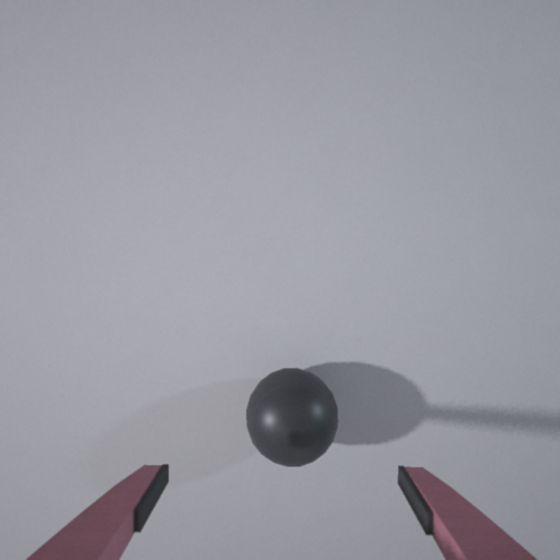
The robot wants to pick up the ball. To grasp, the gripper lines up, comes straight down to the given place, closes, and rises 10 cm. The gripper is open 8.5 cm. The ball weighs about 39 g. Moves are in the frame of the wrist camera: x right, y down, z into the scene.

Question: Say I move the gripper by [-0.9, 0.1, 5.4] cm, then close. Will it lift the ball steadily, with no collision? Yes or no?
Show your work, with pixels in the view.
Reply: Open fingertips: [184, 418] and [345, 419]
Their height above the table: 3.1 cm
Way in: clear.
The fingers overlap it by 1.9 cm from their tips.
Width at the pads: 4.7 cm
Once gripped, the pads press on it about 10° from head-on.
Weight: about 39 g
Center of mass: [291, 415], 0.0 cm horizontally from the middle of where it's gripped
The pads can hold that.
Answer: Yes

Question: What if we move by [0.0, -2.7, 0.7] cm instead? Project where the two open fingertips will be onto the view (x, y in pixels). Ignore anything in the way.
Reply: [175, 393] and [391, 394]

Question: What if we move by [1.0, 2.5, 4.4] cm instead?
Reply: [216, 473] and [386, 475]

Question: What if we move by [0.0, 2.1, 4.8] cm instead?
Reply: [199, 461] and [365, 462]
